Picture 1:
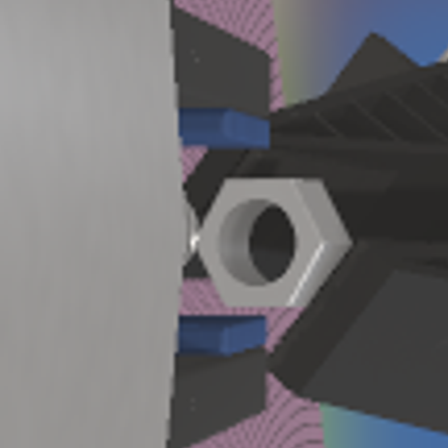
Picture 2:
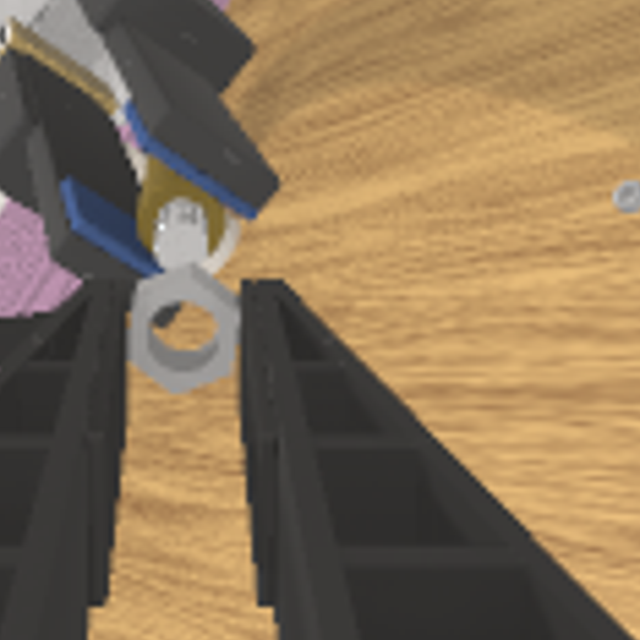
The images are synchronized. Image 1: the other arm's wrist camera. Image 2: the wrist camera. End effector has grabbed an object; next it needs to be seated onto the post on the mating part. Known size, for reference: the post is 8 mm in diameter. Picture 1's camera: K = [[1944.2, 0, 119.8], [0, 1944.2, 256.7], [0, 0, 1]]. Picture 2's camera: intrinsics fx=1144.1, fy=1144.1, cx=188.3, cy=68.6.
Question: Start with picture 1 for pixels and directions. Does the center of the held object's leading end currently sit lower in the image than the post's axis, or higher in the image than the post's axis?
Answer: Lower

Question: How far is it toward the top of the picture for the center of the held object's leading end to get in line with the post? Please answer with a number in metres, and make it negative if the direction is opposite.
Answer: +0.001

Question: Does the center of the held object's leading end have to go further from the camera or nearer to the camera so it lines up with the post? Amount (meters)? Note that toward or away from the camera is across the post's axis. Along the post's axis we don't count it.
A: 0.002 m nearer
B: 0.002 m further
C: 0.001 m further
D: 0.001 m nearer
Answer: A

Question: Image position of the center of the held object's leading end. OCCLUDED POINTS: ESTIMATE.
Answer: (256, 242)

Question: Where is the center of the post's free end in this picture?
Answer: (160, 231)

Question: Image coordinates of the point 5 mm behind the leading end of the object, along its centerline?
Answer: (278, 243)

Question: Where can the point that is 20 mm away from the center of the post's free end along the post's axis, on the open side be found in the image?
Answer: (258, 232)

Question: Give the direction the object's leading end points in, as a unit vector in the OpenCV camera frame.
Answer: [-0.51, -0.01, -0.86]

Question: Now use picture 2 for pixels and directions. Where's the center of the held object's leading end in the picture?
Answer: (184, 316)

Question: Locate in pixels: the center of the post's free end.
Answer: (180, 248)

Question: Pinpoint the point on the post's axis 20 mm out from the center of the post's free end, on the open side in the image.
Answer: (179, 295)

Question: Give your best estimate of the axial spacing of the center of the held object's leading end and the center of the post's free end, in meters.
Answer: 0.023 m

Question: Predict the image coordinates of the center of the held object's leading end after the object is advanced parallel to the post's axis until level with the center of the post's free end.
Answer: (185, 261)

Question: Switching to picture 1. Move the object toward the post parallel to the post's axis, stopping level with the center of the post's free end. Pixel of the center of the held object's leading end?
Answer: (144, 242)
